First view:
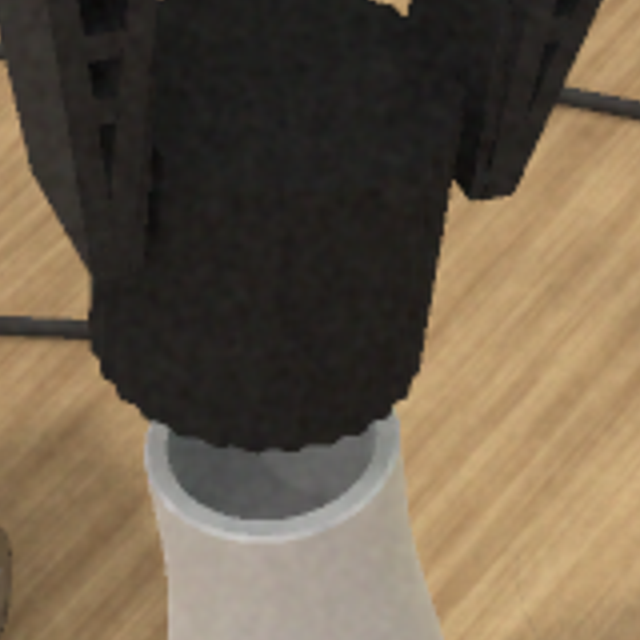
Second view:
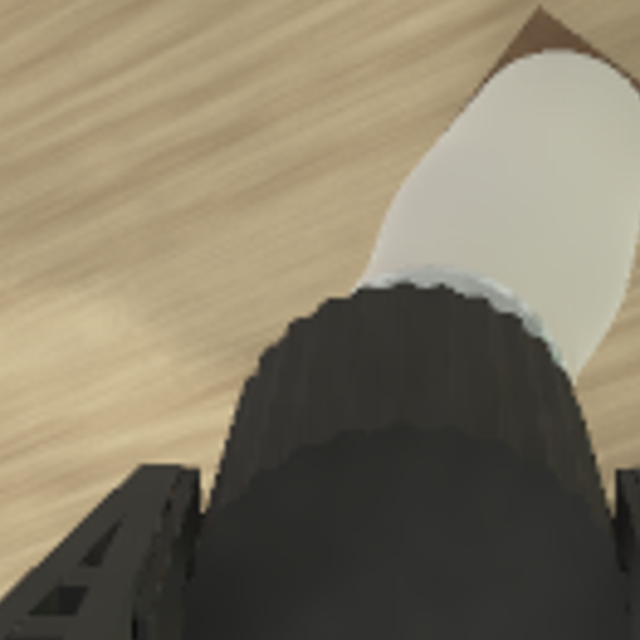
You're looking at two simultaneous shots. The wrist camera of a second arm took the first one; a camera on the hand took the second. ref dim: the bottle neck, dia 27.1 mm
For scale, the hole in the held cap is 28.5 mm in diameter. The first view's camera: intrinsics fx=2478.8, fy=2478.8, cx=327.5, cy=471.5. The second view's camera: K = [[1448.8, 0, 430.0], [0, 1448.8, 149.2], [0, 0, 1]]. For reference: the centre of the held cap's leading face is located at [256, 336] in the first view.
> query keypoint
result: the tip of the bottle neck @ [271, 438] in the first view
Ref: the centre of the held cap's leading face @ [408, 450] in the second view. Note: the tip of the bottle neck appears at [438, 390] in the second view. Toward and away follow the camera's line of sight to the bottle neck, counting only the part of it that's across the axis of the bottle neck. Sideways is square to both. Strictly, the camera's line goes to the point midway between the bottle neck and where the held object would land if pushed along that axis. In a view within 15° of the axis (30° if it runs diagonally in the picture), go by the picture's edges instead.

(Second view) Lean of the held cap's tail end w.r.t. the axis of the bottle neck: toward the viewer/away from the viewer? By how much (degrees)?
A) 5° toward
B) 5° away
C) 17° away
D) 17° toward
A

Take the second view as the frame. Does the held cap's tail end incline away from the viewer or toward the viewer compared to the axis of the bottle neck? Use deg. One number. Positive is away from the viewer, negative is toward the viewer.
-5
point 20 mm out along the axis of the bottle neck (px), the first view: [250, 306]
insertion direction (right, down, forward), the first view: [0.09, 0.64, 0.76]
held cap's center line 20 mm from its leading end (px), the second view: [407, 556]
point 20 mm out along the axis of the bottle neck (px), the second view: [396, 475]
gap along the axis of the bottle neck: 15 mm
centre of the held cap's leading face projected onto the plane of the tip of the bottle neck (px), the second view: [439, 388]
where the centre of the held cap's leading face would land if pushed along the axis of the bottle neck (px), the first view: [271, 436]
